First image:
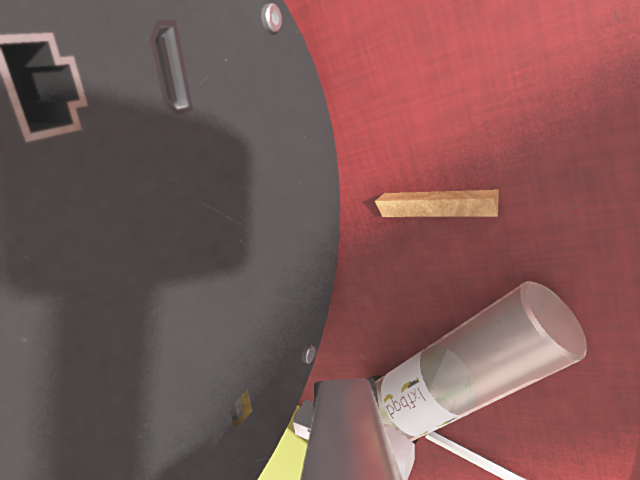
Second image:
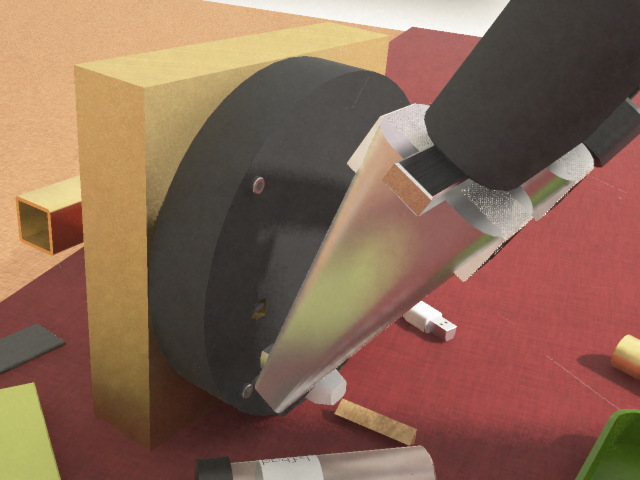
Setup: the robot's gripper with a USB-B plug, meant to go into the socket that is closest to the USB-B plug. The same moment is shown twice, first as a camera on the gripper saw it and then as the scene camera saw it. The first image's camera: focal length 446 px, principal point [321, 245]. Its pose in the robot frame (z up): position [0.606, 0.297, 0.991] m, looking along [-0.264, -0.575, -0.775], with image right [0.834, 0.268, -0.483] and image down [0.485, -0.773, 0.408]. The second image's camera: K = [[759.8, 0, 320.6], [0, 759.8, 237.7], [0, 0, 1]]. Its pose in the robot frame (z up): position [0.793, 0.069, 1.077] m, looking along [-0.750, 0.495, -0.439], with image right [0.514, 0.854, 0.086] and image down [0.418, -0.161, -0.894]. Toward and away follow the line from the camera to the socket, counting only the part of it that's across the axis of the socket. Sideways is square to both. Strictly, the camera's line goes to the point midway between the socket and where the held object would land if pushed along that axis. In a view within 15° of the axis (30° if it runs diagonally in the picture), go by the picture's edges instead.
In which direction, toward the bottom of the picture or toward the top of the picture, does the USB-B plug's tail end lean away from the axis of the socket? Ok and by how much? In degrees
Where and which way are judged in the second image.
Down, 0.6°

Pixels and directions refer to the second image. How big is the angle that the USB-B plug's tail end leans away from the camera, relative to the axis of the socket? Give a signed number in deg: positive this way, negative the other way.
-1.2
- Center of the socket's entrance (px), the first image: [241, 409]
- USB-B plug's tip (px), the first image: [300, 417]
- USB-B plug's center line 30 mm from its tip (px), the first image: [399, 458]
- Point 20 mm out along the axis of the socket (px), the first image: [303, 434]
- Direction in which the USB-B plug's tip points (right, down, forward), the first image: [-0.87, -0.17, 0.46]
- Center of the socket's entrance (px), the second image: [259, 309]
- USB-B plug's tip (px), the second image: [267, 354]
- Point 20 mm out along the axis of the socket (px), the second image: [301, 329]
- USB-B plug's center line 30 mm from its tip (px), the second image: [332, 389]
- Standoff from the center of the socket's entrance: 1.1 cm
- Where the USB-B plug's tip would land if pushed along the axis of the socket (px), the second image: [243, 342]
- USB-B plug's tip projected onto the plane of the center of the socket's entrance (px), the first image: [267, 405]

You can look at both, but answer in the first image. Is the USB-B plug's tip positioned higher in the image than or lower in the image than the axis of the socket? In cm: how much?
Higher, 0.4 cm

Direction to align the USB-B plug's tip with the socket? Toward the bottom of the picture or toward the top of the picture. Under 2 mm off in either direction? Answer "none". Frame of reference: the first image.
Down
